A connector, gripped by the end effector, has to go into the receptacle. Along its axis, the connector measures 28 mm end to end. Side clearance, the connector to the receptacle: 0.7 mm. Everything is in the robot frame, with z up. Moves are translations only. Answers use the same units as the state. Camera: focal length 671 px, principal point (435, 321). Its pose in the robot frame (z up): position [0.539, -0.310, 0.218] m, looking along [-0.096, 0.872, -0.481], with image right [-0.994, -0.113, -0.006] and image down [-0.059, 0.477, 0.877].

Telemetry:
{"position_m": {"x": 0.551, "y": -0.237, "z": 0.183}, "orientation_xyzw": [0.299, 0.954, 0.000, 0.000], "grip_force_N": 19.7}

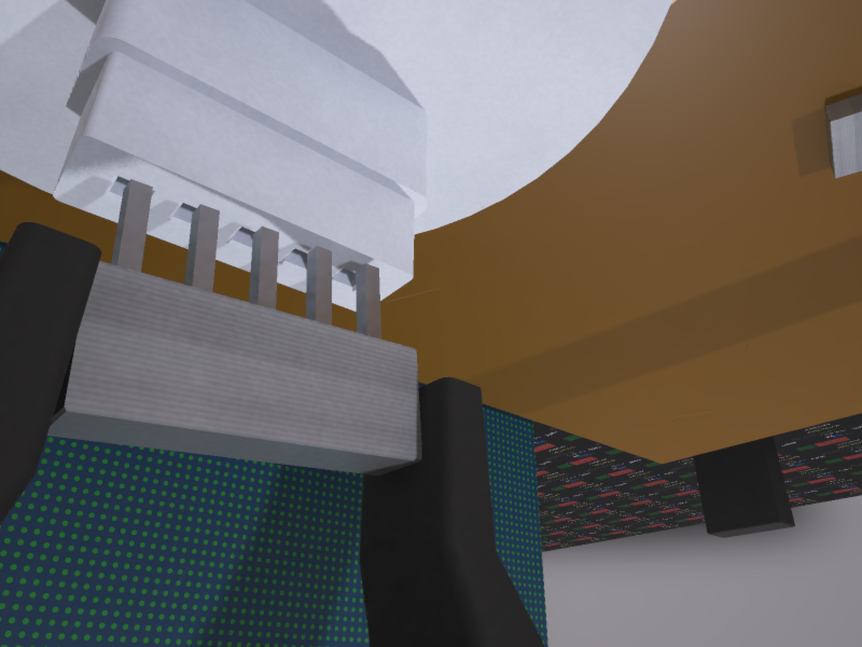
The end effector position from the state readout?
{"x": 0.551, "y": -0.237, "z": 0.183}
